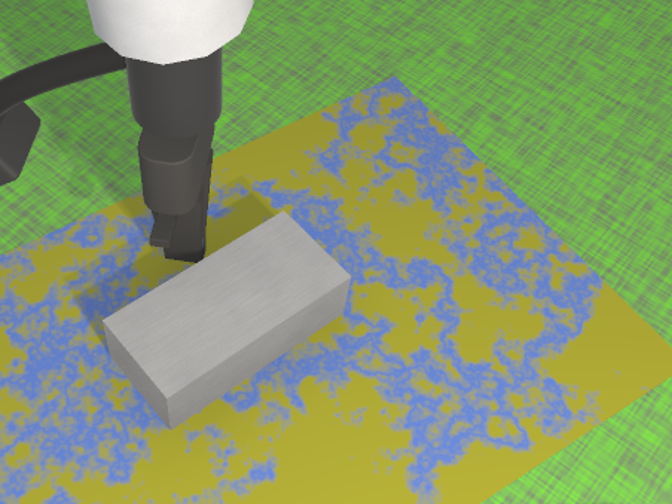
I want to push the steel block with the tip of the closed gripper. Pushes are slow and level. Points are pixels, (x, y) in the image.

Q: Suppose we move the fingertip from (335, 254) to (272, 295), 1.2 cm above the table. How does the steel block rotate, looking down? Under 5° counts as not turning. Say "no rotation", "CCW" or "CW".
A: no rotation
